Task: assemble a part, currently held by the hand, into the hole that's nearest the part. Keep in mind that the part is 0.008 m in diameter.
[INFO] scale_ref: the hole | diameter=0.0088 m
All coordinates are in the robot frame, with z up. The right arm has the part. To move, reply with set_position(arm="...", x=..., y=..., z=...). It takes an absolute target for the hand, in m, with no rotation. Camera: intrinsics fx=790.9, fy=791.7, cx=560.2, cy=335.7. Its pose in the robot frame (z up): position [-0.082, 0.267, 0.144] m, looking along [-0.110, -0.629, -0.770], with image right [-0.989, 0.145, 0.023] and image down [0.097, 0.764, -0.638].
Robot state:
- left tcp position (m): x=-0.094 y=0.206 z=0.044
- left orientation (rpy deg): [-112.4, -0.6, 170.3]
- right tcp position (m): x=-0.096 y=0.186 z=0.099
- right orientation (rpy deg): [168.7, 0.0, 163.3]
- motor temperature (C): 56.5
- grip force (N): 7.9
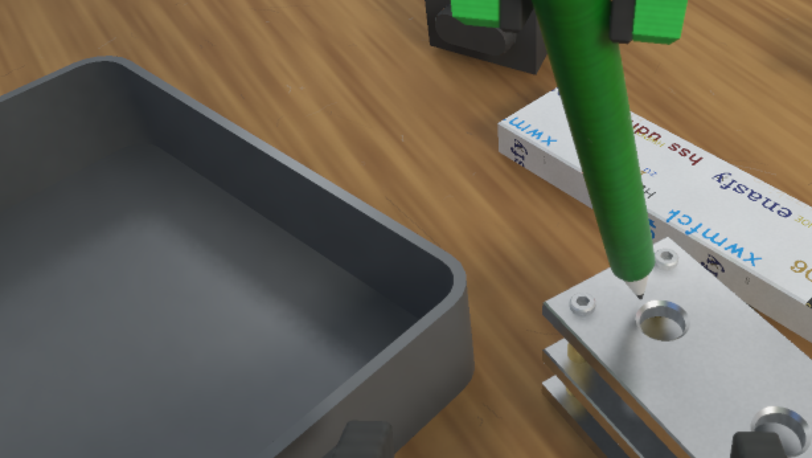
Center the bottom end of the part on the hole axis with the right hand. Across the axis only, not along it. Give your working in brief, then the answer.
Now at x=-0.096 y=0.186 z=0.099
Move by x=-0.003 y=0.005 z=0.000
x: -0.096 - 0.003 = -0.099
y: 0.186 + 0.005 = 0.191
z: 0.099 + 0.000 = 0.099
Answer: set_position(arm="right", x=-0.099, y=0.191, z=0.099)
